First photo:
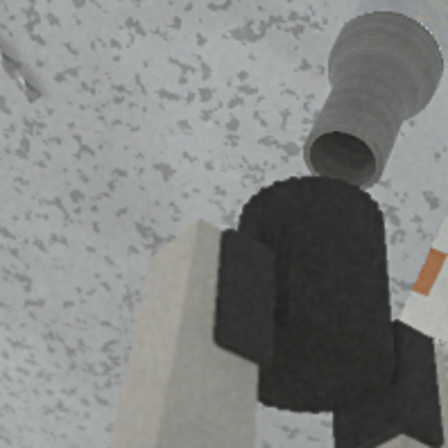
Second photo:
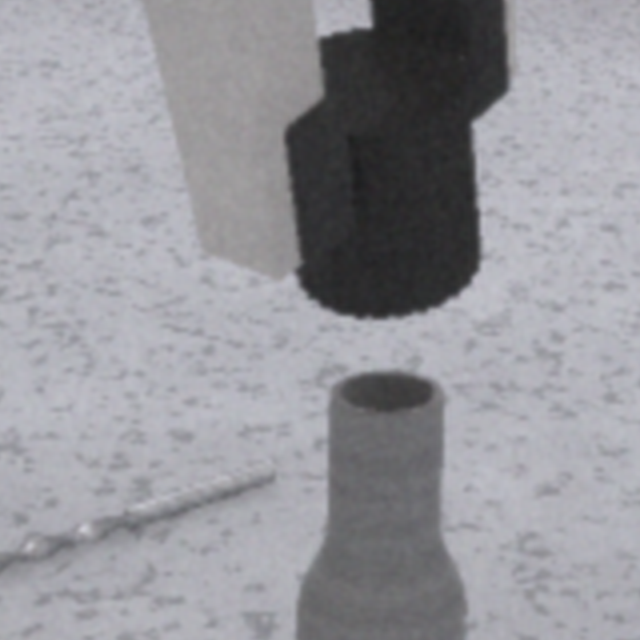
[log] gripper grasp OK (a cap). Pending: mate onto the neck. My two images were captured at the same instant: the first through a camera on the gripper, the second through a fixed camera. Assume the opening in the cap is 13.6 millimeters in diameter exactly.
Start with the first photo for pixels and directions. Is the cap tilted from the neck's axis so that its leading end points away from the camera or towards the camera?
Towards

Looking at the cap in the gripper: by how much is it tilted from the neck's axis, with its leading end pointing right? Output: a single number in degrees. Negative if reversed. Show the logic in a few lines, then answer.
Leading end at [311, 225]
20 mm back along its center line: [312, 358]
If it were straight, that would be at [260, 337]
The difference has a component of 56.3 px right
At about 8.82 px/mm, that's 56.3 / 8.82 = 6.4 mm
Its rear end leans asin(6.4 / 20) = 19° that way, so its leading end points left
Final answer: -19
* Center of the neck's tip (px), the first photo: [342, 160]
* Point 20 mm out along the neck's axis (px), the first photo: [299, 254]
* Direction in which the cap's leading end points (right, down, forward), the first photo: [0.00, -0.73, 0.69]
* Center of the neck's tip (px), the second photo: [387, 391]
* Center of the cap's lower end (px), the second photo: [388, 260]
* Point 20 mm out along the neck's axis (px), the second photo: [392, 204]
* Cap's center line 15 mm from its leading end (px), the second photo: [375, 137]
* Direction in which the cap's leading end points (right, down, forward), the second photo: [0.02, 0.83, 0.55]
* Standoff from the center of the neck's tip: 14.1 mm
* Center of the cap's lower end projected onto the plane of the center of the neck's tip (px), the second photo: [385, 391]
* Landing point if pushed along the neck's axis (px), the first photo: [340, 161]
